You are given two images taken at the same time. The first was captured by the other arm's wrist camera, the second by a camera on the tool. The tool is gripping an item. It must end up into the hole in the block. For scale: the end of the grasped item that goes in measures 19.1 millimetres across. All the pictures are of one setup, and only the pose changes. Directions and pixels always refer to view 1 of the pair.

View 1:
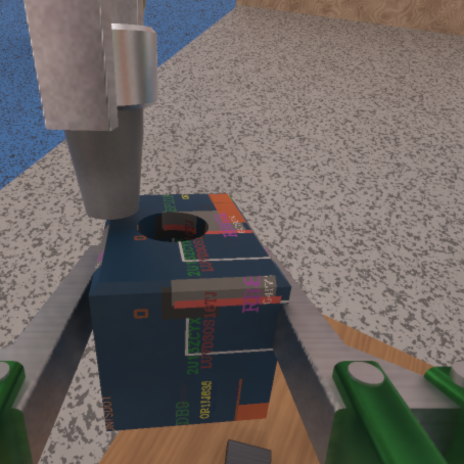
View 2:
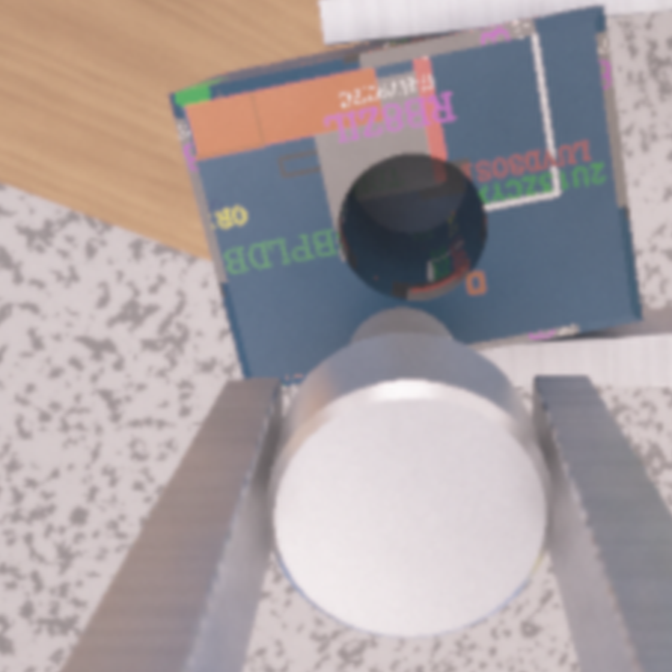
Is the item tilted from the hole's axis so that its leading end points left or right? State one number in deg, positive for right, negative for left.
1
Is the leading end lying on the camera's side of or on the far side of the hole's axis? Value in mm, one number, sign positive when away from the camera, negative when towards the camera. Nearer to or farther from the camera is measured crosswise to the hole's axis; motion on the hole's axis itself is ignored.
4.8
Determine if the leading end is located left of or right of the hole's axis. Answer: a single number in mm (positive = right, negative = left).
-16.1
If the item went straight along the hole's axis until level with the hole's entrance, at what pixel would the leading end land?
[113, 220]
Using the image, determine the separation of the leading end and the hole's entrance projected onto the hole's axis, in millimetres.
3.5

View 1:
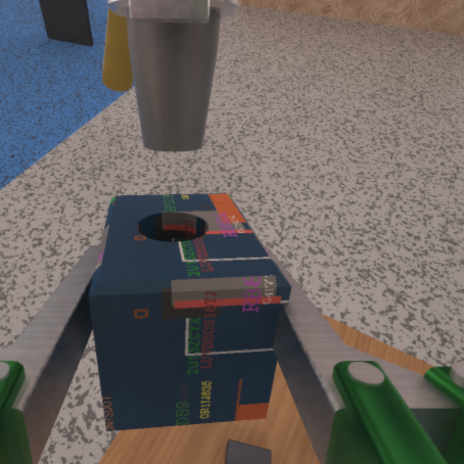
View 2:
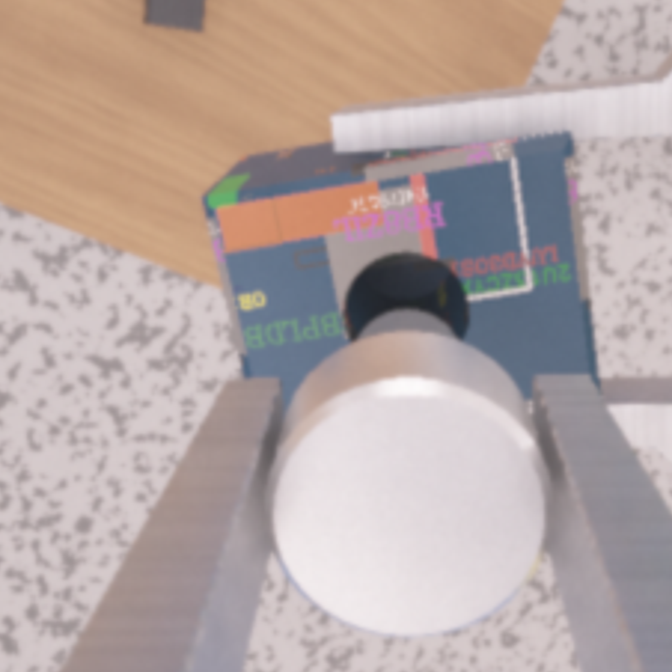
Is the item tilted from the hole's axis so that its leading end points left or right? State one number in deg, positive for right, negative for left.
0
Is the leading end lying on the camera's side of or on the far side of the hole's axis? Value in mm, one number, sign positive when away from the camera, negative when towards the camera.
0.0
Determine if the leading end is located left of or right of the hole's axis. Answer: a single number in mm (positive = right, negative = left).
0.0
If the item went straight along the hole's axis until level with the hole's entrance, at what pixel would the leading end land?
[172, 225]
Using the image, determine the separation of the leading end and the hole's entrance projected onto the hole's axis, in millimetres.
21.4
